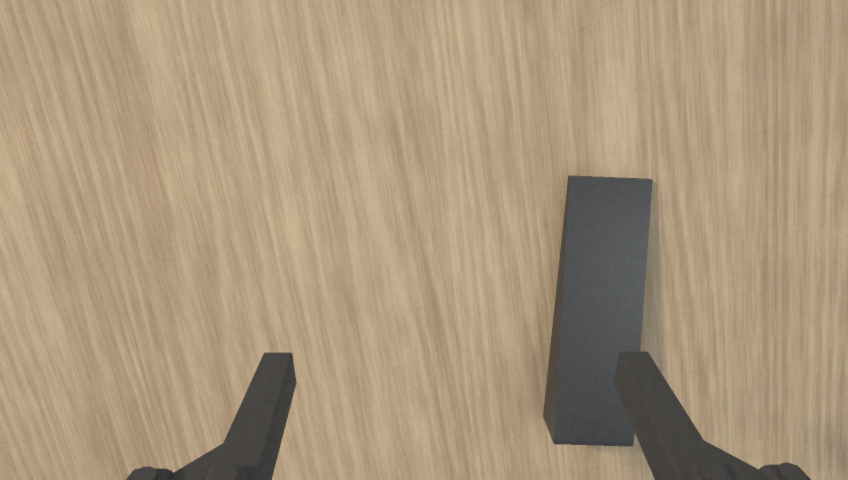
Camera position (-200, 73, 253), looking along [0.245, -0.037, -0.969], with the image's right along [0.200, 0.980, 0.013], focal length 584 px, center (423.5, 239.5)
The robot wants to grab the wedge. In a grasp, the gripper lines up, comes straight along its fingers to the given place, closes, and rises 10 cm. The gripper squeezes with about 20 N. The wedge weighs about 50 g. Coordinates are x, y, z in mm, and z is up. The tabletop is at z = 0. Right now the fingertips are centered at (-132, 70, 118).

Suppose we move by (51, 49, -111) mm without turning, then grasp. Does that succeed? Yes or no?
Yes

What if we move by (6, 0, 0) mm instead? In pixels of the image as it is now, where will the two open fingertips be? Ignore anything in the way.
(300, 389) and (619, 388)

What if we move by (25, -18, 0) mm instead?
(252, 466) and (560, 464)
